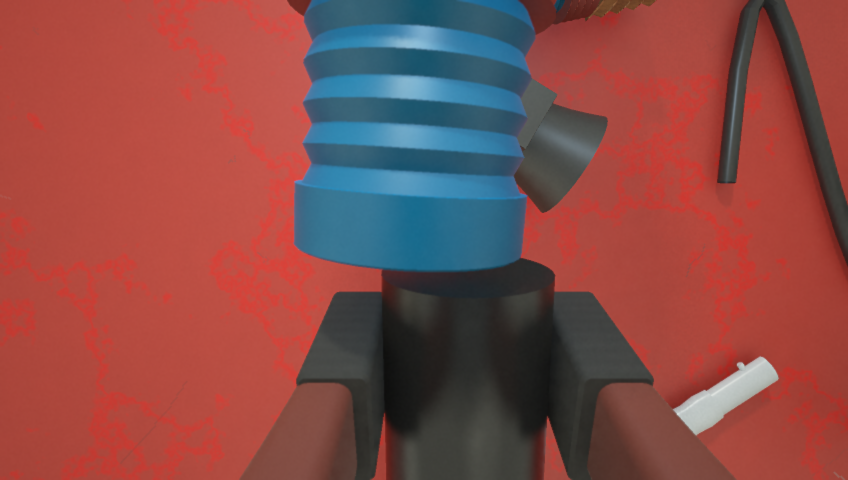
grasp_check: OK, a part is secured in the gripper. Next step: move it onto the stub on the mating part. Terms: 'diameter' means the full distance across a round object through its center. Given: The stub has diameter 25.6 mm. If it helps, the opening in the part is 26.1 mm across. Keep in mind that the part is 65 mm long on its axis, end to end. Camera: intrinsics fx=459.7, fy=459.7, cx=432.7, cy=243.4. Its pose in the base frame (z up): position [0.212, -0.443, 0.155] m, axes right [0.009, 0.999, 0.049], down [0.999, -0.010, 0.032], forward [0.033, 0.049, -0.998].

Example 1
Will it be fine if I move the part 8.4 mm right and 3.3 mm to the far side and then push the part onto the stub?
Not yet. Swing the part's back end 4° left, pivoting on its leading end. Then make that move, and guide it straight on.

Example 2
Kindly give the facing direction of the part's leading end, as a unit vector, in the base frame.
[0.99, -0.06, -0.15]

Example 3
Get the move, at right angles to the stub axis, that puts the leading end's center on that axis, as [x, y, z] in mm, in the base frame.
[-0.5, 8.6, -2.8]

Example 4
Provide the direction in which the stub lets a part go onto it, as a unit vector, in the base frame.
[0.98, 0.00, -0.17]

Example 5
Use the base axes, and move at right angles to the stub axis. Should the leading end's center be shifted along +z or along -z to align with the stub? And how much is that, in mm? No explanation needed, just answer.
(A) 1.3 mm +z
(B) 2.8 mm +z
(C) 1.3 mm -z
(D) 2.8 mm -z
D
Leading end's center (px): (409, 245)
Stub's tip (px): (467, 270)
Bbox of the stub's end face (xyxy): [381, 252, 554, 297]
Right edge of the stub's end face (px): (552, 271)
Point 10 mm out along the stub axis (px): (468, 204)
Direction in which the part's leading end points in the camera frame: [-0.06, 0.98, 0.18]
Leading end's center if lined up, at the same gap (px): (467, 241)
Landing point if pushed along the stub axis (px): (409, 276)
